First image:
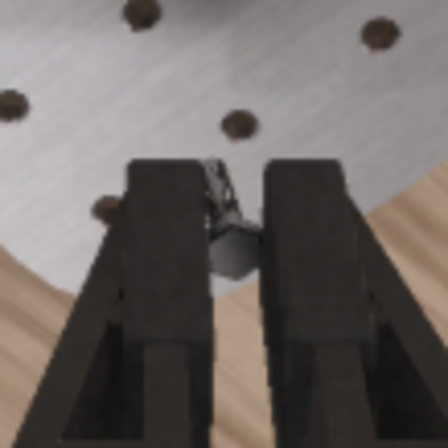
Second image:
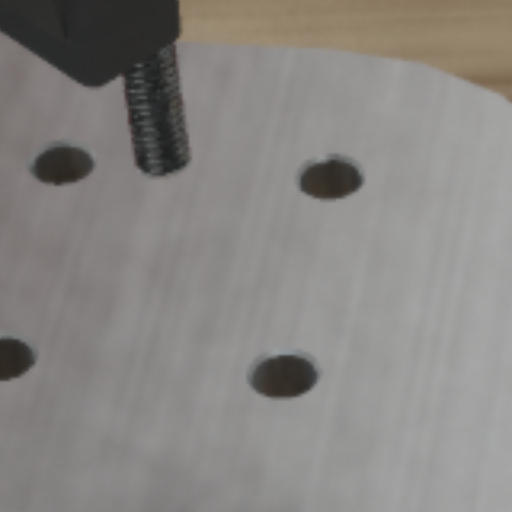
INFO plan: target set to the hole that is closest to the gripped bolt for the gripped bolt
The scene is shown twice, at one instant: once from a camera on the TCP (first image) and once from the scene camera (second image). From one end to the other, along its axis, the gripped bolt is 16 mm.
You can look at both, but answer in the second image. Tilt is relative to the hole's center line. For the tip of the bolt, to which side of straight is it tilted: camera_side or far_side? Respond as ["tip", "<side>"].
["tip", "camera_side"]

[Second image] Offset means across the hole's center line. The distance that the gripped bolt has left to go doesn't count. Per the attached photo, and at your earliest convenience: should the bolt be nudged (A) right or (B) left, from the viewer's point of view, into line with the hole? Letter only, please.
A

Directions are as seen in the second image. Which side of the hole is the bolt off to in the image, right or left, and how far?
Left, 5.2 mm

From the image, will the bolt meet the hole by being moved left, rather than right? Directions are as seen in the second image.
No

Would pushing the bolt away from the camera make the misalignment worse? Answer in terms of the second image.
Yes

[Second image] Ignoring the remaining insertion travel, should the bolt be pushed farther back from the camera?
No.

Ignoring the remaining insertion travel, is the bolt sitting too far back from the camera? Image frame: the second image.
Yes.
